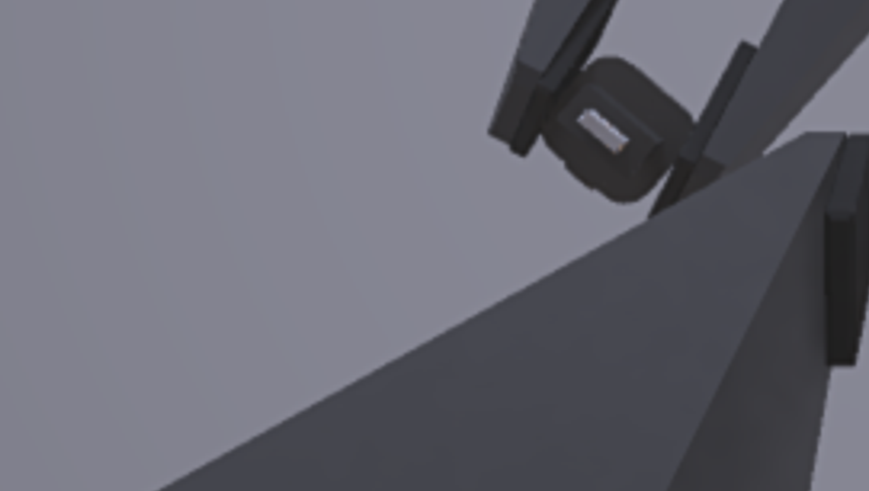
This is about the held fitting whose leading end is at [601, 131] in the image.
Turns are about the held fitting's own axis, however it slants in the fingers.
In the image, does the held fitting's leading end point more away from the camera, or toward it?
toward

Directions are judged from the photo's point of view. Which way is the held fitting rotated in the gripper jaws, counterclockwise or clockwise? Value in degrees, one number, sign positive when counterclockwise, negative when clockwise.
-13.1
